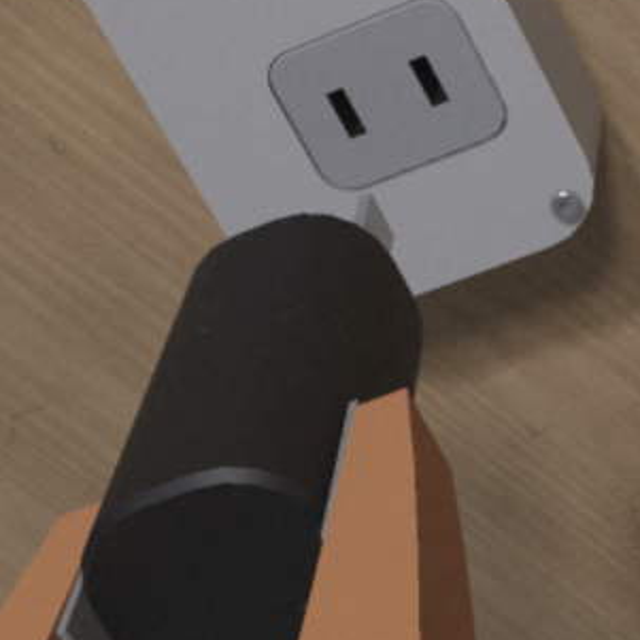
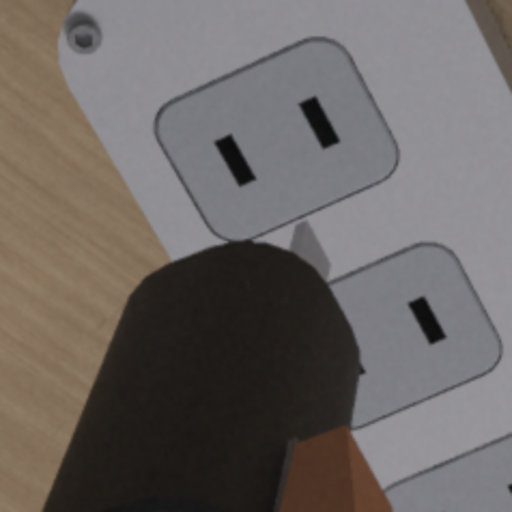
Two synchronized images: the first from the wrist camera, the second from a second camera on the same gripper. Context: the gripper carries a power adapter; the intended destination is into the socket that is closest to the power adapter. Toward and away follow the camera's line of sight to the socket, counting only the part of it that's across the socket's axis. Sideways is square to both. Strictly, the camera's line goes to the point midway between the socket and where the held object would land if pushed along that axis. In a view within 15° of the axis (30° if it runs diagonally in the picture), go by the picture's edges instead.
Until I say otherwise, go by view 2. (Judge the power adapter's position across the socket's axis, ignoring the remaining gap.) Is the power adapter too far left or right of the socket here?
right
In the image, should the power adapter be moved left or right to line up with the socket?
Left
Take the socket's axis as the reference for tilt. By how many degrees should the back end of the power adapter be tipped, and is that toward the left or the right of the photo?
3°, toward the right.
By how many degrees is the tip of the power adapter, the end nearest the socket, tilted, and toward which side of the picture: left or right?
3° to the right
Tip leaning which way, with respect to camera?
Toward the camera.
